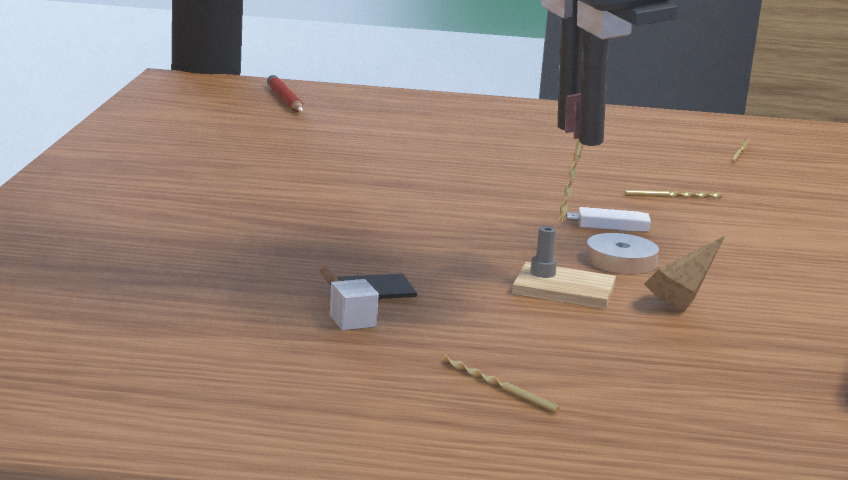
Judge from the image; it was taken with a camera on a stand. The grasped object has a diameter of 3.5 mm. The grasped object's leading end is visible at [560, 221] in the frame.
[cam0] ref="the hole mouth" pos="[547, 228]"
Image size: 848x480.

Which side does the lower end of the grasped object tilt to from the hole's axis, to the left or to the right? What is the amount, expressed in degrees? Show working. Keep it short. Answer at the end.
Lower end at [560, 221]
30 mm back along its center line: [576, 160]
If it were straight, that would be at [566, 161]
The difference has a component of 9.1 px to the right
At about 2.14 px/mm, that's 9.1 / 2.14 = 4.3 mm
Its back end leans asin(4.3 / 30) = 8° that way, so its lower end points to the left
=> 8 deg left

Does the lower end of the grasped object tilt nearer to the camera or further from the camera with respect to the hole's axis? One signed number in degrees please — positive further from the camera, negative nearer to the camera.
-18

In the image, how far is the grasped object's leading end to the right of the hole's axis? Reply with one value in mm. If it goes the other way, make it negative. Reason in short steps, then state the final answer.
Lower end at [560, 221], hole at [547, 228]
Gap along the axis ≈ 3.2 mm
Pushed straight in, it lands at [559, 228]
Its miss has a component of 12.0 px to the right
Scale that way ≈ 2.12 px/mm
Offset = 12.0 / 2.12 = 5.7 mm
=> 5.7

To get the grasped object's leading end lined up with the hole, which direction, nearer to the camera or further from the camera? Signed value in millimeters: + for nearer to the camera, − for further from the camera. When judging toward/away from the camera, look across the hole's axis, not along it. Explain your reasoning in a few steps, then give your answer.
Lower end at [560, 221], hole at [547, 228]
Gap along the axis ≈ 3.2 mm
Pushed straight in, it lands at [559, 228]
Its miss has a component of 2.2 px further from the camera
Scale that way ≈ 0.69 px/mm
Offset = 2.2 / 0.69 = 3.2 mm
=> 3.2
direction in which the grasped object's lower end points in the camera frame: [-0.24, 0.97, 0.06]
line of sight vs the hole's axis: 71 deg
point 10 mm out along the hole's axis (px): [549, 209]
